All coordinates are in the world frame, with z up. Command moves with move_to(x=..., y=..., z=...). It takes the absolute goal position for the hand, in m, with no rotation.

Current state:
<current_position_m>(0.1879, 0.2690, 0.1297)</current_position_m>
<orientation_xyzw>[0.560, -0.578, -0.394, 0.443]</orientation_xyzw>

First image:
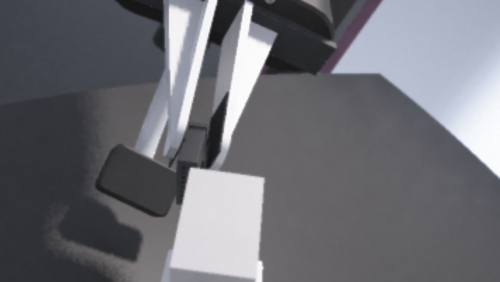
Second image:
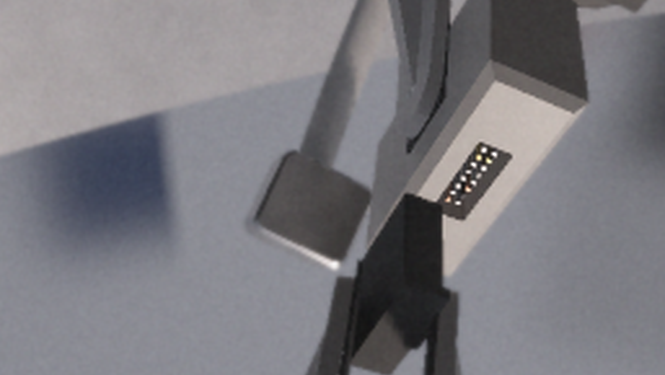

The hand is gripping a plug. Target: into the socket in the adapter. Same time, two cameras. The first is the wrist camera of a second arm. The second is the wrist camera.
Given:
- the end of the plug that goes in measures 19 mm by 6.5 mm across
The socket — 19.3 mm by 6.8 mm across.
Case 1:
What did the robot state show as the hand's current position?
(0.1879, 0.2690, 0.1297)
